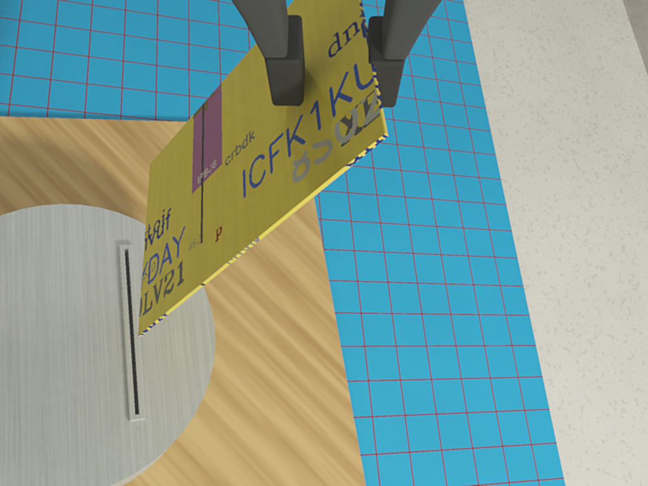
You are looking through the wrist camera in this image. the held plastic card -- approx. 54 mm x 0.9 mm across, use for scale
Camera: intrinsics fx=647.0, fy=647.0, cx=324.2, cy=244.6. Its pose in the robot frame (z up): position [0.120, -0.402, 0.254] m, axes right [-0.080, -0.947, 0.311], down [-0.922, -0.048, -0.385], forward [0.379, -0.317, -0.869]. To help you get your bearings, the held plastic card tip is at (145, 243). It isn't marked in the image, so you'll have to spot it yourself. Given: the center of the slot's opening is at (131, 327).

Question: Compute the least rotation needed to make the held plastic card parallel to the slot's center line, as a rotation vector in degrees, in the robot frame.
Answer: [-23, -9, 0]

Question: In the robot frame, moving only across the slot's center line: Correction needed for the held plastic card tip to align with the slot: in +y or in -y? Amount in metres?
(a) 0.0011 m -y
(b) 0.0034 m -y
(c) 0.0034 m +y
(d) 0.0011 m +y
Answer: d

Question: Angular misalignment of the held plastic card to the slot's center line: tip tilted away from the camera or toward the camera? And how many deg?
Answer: Toward, 12.2°

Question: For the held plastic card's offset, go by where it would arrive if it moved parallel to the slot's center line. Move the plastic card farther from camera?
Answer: No

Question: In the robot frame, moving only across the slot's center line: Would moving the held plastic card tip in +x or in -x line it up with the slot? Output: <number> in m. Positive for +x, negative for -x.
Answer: -0.0107

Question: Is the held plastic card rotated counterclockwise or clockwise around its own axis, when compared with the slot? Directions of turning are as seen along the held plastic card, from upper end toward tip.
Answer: Clockwise

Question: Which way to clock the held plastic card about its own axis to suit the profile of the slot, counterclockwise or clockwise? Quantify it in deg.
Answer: Counterclockwise, 9.9°

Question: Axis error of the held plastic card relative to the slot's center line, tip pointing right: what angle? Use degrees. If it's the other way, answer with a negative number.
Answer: -21.5

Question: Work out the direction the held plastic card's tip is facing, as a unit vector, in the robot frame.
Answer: [-0.15, 0.39, -0.91]

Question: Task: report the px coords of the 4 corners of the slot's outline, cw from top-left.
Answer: (124, 251), (128, 251), (139, 410), (134, 411)

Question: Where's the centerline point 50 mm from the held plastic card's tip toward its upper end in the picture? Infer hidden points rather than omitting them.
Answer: (253, 136)

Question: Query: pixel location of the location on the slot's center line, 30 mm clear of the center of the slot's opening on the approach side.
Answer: (137, 298)

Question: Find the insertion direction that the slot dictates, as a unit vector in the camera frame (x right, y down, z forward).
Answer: [-0.31, 0.38, 0.87]

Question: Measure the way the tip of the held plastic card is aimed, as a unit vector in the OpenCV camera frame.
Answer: [-0.64, 0.46, 0.61]

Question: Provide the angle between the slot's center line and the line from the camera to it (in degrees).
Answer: 15.9°

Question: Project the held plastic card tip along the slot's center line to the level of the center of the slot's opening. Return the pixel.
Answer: (136, 295)
